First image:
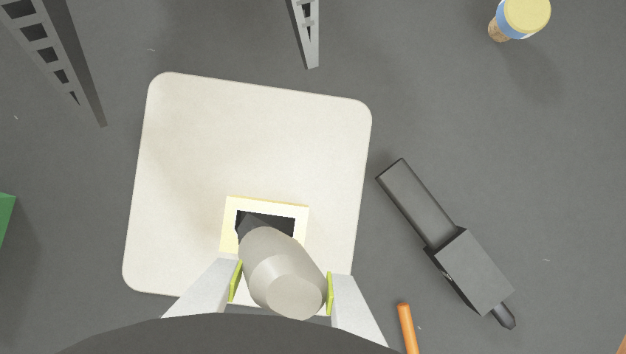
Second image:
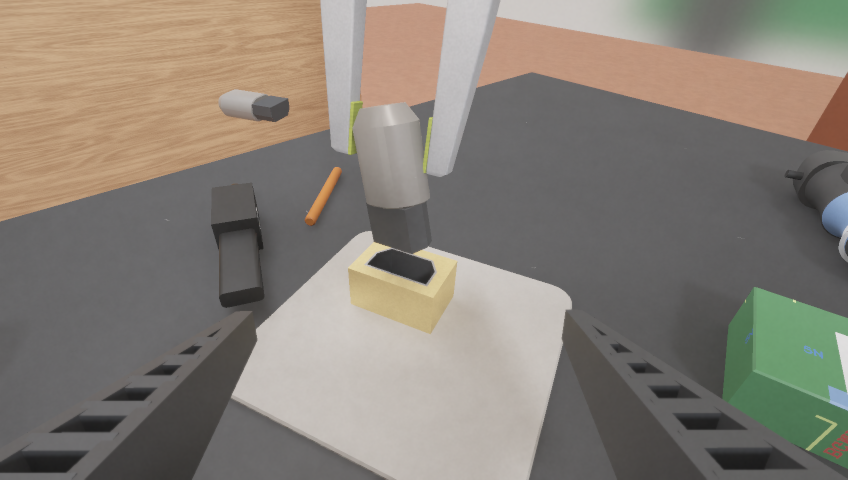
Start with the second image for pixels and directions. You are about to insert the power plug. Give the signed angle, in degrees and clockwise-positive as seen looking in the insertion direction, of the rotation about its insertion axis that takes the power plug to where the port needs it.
-24°

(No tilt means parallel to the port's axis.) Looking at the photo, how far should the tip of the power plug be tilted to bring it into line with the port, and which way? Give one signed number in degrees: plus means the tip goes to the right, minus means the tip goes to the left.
-10°

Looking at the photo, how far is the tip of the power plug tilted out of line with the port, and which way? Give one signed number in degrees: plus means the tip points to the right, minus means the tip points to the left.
10°

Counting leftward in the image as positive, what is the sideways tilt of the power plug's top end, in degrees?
10°

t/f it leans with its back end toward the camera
false

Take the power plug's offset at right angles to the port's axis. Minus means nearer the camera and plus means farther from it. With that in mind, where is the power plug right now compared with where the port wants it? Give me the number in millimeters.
+3.1 mm

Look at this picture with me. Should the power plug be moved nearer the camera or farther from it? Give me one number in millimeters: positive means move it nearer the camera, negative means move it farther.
+3.1 mm
